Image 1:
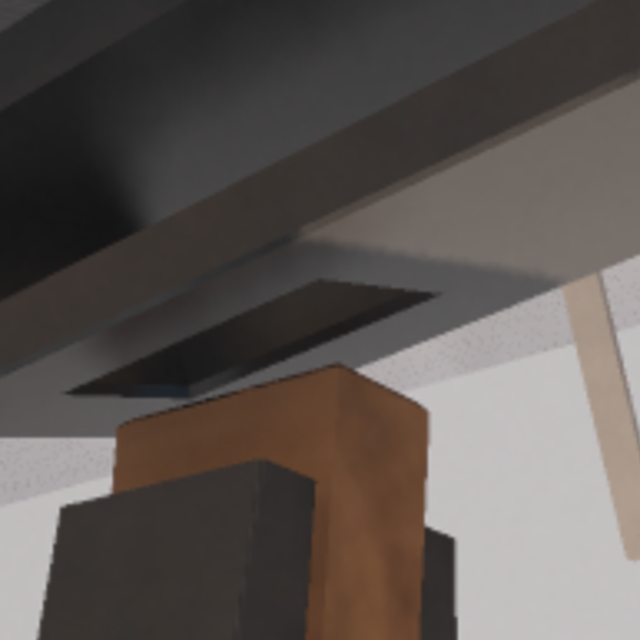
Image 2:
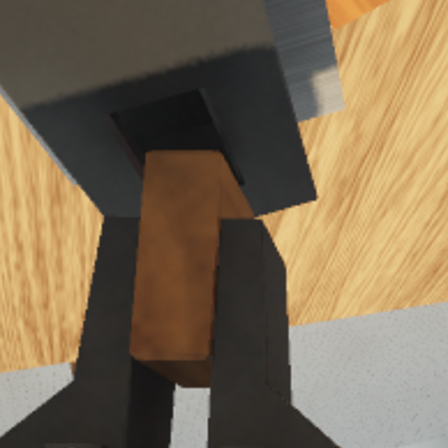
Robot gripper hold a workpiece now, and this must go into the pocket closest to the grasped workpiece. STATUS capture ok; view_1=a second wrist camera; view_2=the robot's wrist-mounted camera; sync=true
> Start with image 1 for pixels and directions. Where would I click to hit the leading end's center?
(271, 410)
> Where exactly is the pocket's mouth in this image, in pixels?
(249, 345)
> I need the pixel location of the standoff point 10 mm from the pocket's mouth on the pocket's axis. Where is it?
(281, 478)
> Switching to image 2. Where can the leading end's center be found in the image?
(205, 181)
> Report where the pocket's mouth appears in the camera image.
(180, 153)
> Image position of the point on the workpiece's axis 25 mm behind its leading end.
(192, 358)
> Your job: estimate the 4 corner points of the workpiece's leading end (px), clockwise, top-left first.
(153, 150), (217, 150), (248, 208), (194, 207)
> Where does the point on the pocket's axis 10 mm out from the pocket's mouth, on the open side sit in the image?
(196, 216)
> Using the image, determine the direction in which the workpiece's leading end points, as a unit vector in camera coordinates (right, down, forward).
[0.02, -0.98, 0.20]
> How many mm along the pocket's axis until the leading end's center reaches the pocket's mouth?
4.5 mm
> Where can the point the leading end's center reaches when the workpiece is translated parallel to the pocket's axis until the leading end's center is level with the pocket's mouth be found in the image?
(197, 154)
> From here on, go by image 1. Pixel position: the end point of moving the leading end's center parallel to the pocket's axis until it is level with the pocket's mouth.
(257, 351)
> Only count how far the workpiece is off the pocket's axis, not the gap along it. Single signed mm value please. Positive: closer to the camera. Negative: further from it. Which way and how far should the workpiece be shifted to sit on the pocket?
2.5
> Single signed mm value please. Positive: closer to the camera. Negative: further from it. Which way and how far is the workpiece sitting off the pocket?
-2.5
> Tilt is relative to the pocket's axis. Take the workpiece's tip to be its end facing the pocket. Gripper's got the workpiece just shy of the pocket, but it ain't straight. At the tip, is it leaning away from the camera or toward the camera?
Away
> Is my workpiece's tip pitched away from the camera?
Yes.
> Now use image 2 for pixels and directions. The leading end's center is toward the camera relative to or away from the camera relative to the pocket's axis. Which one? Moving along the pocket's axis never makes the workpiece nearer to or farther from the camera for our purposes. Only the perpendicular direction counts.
Away
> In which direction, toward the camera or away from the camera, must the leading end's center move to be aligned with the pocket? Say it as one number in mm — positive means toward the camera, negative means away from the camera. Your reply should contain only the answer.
1.0
